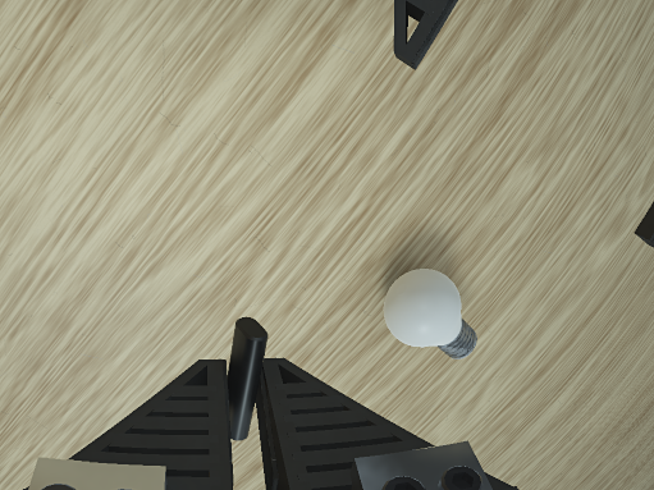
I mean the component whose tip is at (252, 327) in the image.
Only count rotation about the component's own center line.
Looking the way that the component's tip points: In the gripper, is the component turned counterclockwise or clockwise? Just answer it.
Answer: clockwise

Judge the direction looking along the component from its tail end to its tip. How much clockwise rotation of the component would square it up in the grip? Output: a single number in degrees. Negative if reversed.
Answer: -25

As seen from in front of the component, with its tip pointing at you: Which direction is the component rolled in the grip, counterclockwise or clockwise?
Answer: counterclockwise
